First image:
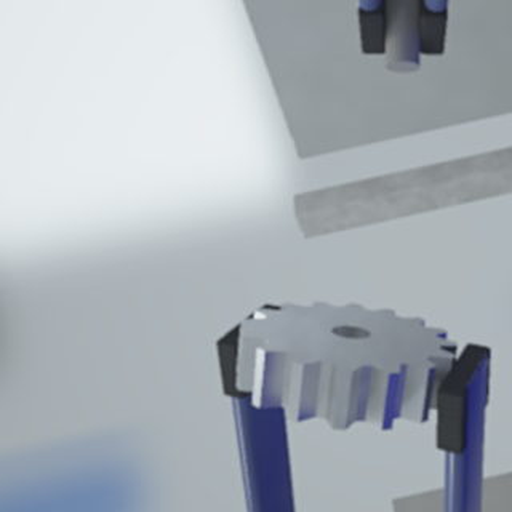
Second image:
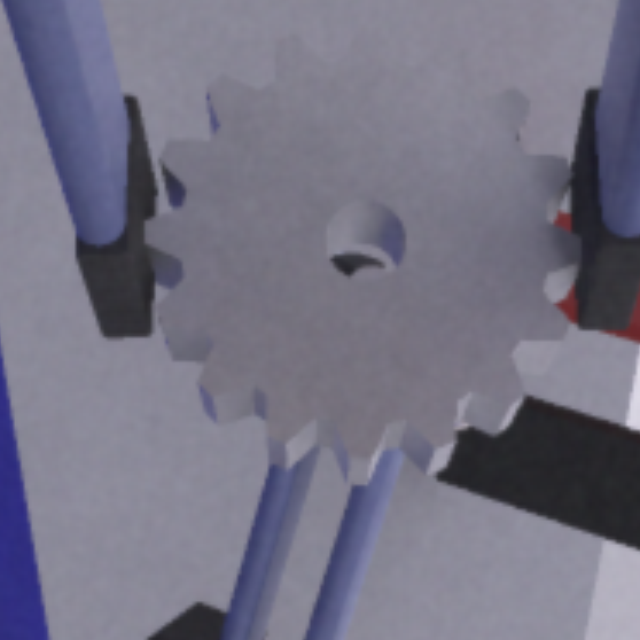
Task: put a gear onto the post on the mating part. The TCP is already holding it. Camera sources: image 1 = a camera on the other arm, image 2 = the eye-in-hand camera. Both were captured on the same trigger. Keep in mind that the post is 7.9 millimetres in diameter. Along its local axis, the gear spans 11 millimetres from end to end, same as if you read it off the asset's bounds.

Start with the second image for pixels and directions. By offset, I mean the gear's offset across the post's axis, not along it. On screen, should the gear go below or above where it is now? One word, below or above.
above
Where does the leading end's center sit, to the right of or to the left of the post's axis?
right
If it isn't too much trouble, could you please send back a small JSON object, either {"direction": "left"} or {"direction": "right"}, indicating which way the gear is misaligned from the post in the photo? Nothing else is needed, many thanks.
{"direction": "right"}
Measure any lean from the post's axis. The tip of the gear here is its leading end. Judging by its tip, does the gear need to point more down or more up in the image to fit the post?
up
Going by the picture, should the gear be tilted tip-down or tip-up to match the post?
tip-up
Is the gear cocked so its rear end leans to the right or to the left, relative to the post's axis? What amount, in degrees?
right, 11 degrees
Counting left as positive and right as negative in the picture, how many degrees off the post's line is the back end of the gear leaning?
-11°
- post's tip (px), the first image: (402, 67)
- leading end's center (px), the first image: (351, 332)
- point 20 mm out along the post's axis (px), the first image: (402, 155)
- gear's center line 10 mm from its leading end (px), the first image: (346, 376)
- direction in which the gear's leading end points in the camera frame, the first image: [0.13, -0.97, -0.19]
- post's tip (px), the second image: (370, 292)
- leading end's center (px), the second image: (361, 280)
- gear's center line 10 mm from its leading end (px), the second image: (365, 245)
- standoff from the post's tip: 59.3 mm
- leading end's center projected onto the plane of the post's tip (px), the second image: (421, 356)
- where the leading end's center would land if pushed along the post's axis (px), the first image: (353, 57)
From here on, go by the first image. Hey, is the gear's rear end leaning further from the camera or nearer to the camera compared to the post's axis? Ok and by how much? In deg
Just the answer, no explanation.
further, 13 degrees
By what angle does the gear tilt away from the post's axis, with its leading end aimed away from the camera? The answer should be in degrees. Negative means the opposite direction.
-13
